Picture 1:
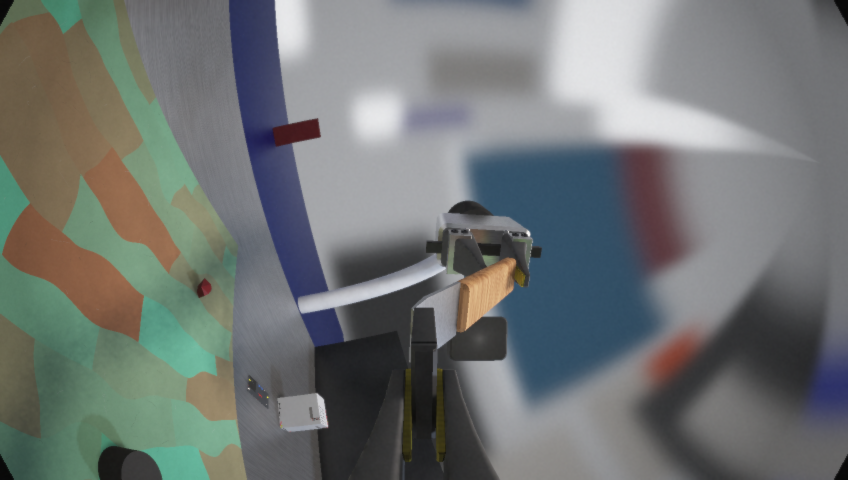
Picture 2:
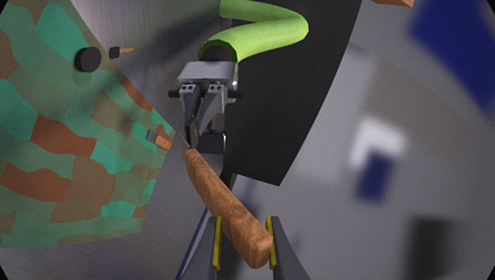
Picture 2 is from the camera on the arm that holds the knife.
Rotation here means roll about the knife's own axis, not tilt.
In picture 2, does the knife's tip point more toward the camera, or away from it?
Away
